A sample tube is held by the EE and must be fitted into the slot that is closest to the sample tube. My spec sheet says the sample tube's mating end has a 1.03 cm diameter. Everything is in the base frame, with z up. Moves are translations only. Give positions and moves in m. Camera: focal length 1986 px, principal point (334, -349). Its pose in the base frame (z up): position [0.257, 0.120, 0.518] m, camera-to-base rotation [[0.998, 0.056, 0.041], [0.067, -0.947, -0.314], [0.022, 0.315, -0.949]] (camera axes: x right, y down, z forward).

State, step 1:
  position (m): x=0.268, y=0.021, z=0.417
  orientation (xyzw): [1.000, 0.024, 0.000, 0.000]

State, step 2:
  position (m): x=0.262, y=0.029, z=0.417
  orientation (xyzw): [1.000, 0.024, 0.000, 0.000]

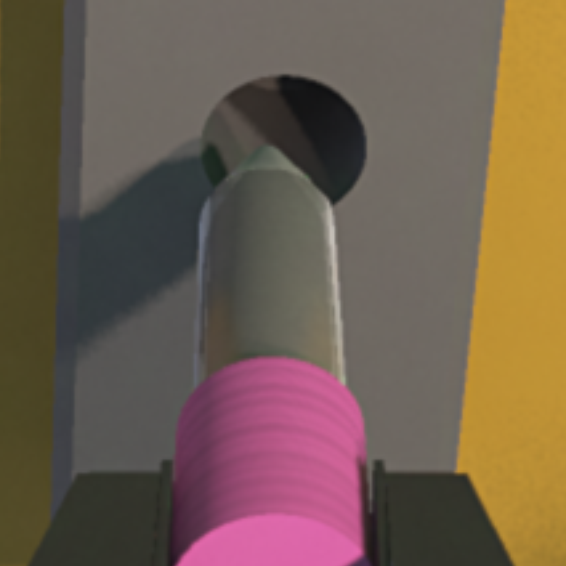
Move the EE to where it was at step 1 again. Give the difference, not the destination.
x=0.006, y=-0.008, z=0.000

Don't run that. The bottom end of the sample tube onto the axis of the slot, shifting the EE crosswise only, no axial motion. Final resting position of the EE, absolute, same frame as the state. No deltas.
x=0.263, y=0.029, z=0.417

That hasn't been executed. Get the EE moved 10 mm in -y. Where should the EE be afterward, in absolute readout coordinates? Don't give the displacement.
x=0.262, y=0.019, z=0.417
